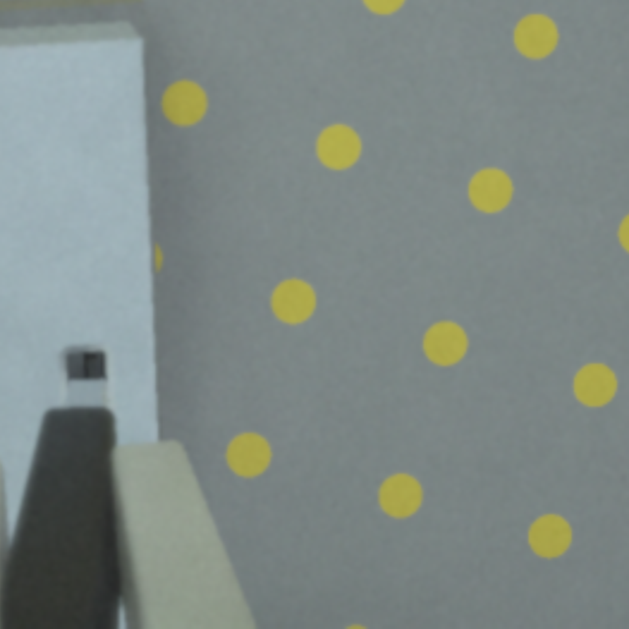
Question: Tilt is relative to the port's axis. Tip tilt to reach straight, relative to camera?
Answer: 5° toward the camera.
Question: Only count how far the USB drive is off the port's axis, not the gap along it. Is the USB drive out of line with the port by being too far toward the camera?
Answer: Yes
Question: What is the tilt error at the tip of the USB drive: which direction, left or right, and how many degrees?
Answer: Right, 7°
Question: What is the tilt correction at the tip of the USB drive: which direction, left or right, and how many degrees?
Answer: Left, 7°
